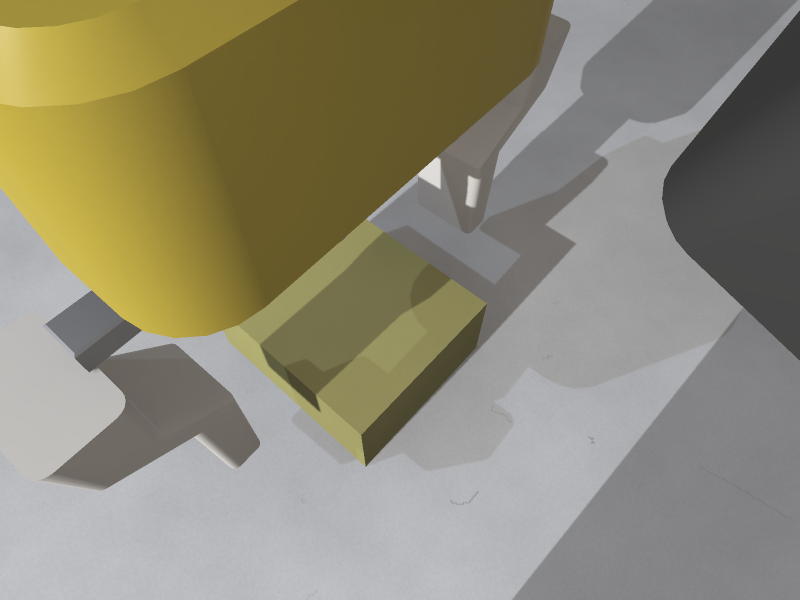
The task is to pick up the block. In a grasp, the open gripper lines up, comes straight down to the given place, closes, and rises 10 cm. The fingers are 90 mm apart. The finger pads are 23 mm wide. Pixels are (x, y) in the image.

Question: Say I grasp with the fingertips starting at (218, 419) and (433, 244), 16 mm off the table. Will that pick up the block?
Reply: Yes
